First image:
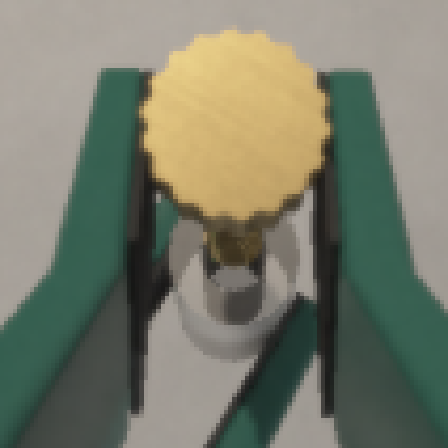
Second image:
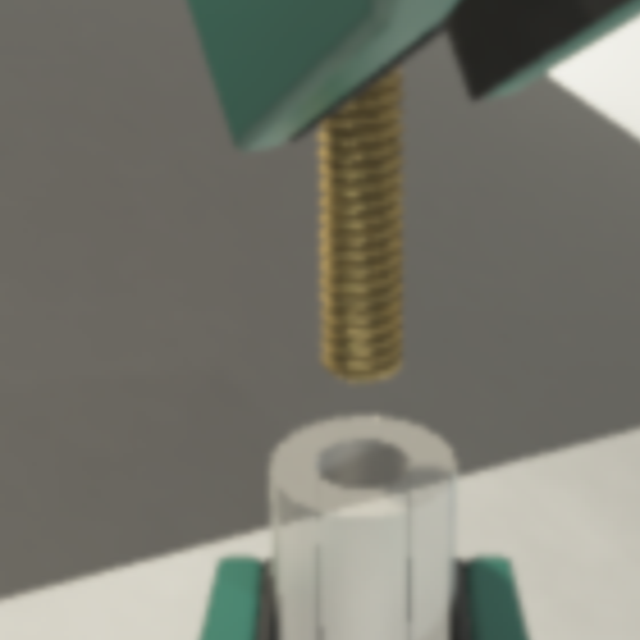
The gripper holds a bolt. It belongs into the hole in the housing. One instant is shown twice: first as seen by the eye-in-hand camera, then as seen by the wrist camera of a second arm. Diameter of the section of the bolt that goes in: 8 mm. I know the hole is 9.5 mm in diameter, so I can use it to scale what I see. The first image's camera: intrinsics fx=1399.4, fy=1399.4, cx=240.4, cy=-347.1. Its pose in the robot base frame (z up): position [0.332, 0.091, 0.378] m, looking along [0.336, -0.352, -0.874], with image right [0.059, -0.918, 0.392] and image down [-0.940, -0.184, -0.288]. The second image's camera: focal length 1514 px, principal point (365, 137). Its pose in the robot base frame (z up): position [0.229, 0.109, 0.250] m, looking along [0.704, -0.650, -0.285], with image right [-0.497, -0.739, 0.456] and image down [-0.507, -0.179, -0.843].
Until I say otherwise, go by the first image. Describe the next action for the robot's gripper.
It's lined up and straight, so guide it straight in.
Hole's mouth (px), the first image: (234, 254)
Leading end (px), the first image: (234, 237)
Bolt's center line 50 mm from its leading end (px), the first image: (235, 137)
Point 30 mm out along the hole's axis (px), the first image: (234, 205)
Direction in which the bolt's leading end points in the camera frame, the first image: [-0.01, 0.56, 0.83]
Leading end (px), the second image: (362, 364)
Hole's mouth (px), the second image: (363, 463)
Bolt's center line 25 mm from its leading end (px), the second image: (361, 119)
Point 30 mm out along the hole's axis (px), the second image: (361, 181)
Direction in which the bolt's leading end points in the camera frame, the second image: [0.01, 0.94, 0.33]
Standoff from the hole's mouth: 11 mm
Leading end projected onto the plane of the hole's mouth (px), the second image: (363, 463)
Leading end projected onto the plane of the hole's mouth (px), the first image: (234, 254)
